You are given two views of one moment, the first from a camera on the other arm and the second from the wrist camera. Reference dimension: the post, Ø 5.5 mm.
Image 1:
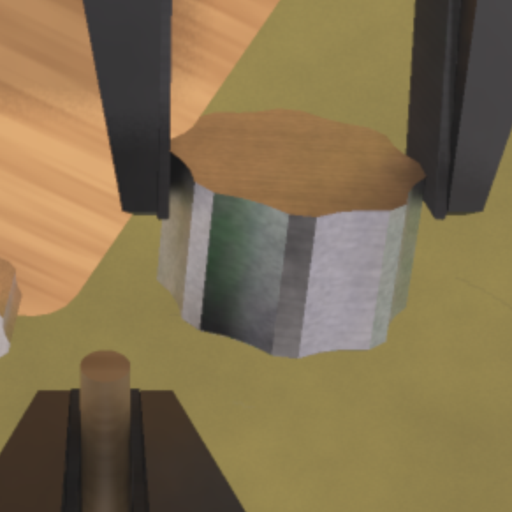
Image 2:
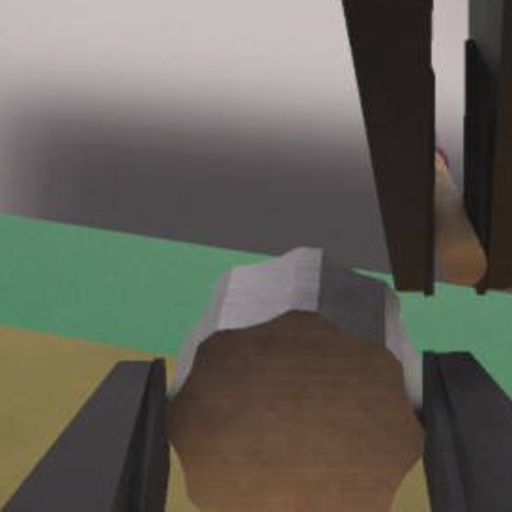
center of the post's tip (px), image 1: (105, 365)
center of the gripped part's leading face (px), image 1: (279, 289)
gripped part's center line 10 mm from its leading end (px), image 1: (289, 210)
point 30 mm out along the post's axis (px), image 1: (105, 116)
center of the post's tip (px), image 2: (464, 264)
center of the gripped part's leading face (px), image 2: (301, 357)
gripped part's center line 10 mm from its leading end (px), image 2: (296, 400)
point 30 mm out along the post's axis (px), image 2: (505, 371)
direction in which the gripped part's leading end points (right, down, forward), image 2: [0.04, -0.19, 0.98]
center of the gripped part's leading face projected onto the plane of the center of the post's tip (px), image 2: (301, 347)
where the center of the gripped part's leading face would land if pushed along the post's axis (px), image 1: (278, 311)

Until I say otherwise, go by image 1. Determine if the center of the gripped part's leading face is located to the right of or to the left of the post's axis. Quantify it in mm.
19.2 mm right

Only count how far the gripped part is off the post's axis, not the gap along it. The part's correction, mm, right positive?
-19.2 mm

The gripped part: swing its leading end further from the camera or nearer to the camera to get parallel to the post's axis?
further

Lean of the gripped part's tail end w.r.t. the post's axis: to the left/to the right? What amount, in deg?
4 deg right

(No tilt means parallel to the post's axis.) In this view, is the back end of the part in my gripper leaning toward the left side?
No

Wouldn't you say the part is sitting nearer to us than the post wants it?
No

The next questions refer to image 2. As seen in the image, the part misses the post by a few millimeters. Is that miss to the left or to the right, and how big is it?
To the left, 21.5 mm
